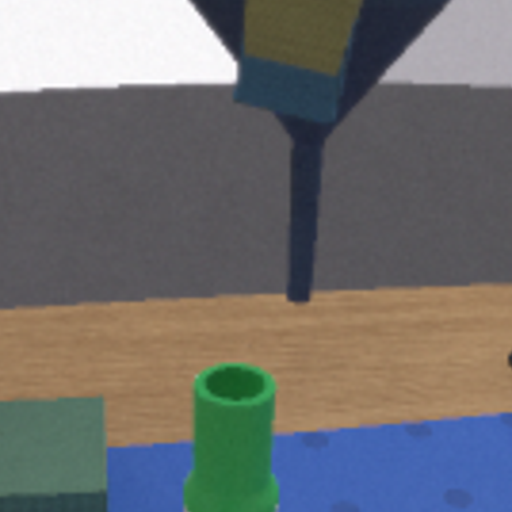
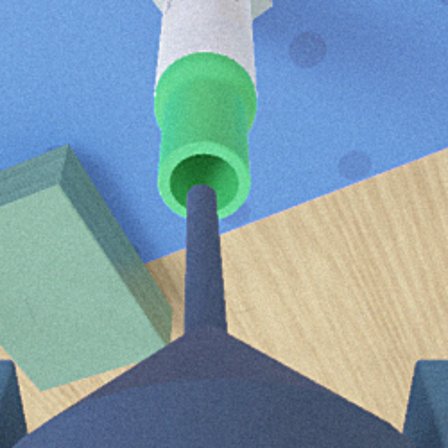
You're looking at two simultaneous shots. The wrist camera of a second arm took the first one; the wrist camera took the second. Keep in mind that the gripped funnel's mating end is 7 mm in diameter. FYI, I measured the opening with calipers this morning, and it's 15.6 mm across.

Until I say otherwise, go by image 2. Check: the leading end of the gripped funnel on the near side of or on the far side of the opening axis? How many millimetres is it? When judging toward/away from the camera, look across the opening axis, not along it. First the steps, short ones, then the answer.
Image 2: tip at [201, 196], opening at [204, 184]
Image 1: tip at [299, 298], opening at [234, 383]
Let g be the gap along the axis, d the offset away from image 2's camera, and s the offset to the right in image 2
s ≈ -0.4 mm
In image 2 it looks 2.4 mm out along the axis: 0.56 g + 0.83 d = 2.4
In image 1 it looks 20.3 mm out along the axis: 0.85 g + 0.14 d - 0.51 s = 20.3
Solving: g = 26.1 mm, d = -14.7 mm
=> Near side, 14.7 mm
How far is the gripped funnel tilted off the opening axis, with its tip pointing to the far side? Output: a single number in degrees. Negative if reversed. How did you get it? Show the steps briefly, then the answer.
If it were straight, the gripped funnel would be seen about 35° from end-on
It's seen about 35° from end-on
Its tail end leans 35 - 35 = 0°
=> 0
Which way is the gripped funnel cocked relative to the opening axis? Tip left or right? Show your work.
Tip at [201, 196]
50 mm back along its center line: [207, 396]
If it were straight, that would be at [197, 396]
The difference has a component of 10.1 px right
At about 6.9 px/mm, that's 10.1 / 6.9 = 1.5 mm
Its tail end leans asin(1.5 / 50) = 2° that way, so its tip points left
=> Left
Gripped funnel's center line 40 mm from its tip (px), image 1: [308, 133]
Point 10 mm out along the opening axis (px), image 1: [236, 348]
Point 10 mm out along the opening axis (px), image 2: [203, 210]
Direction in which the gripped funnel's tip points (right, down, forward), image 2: [-0.03, -0.72, 0.70]
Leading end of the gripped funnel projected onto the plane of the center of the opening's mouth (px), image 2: [203, 124]
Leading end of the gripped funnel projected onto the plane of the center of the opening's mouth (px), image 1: [292, 392]
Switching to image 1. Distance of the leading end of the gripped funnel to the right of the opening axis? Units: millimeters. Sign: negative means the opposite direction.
14.4
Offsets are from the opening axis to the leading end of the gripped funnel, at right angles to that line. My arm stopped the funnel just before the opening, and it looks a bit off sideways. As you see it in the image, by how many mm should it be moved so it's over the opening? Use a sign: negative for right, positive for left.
+14.4 mm
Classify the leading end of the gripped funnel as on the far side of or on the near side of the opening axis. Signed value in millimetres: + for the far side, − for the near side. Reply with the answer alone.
-3.0
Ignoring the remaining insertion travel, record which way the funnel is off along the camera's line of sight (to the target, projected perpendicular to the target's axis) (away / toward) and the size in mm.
Toward, 3.0 mm
